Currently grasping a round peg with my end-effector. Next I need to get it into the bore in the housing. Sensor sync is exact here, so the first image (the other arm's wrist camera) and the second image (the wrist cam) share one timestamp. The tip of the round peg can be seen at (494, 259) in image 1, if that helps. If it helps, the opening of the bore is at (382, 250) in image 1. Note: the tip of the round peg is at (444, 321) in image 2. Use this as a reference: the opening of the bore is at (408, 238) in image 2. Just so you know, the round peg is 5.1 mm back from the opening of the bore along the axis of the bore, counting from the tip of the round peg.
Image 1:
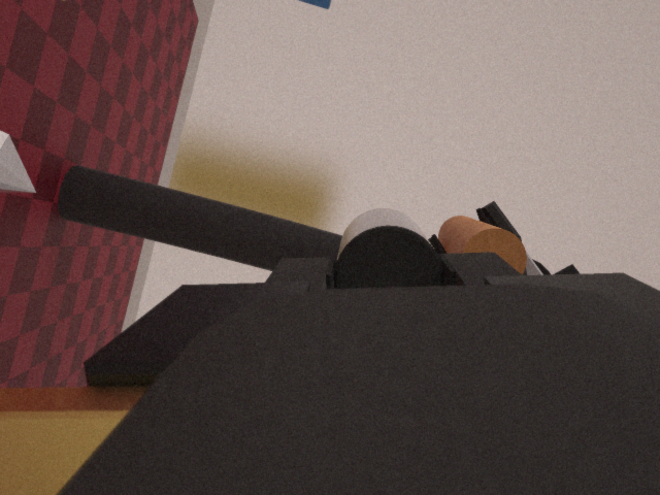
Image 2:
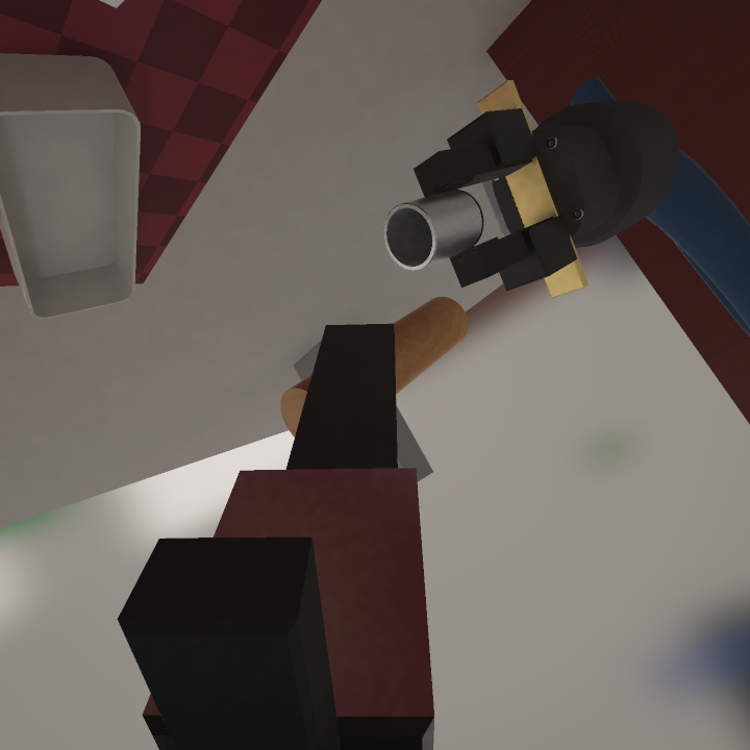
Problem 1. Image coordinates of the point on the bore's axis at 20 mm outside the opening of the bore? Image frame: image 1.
(380, 237)
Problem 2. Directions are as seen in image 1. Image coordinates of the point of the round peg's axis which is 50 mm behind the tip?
(468, 242)
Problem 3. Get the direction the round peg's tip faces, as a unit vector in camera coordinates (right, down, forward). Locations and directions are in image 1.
[-0.12, 0.11, -0.99]
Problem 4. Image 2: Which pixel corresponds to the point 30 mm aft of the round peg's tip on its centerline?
(399, 353)
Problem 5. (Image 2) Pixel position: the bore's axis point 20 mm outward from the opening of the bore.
(372, 250)
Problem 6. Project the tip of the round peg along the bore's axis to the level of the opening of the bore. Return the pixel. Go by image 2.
(452, 316)
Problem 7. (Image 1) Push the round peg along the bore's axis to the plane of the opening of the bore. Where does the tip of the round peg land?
(498, 263)
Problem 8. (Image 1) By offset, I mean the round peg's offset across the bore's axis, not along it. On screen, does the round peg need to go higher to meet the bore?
Yes
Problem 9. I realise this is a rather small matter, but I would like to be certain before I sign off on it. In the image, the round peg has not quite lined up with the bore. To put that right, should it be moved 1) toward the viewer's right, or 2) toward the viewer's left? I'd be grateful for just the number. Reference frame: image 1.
2
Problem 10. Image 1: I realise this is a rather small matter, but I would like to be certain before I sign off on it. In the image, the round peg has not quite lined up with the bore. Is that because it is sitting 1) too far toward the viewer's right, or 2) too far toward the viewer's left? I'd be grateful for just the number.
1
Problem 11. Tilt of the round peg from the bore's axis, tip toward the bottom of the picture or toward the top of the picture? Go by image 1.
Up
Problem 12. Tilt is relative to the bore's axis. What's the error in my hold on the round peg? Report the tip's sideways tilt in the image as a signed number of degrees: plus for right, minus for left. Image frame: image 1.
-3.3°
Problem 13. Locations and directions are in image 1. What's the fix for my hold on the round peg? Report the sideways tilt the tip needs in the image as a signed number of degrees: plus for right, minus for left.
3.3°
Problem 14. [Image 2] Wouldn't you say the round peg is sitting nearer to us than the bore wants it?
Yes
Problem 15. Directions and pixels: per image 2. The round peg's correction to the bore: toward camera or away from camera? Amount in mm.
Away from camera, 4.7 mm.
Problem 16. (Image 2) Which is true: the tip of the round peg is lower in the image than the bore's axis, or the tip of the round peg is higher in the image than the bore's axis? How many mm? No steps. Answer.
Lower, 32.4 mm
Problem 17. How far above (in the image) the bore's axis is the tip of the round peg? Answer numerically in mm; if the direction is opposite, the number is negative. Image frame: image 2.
-32.4
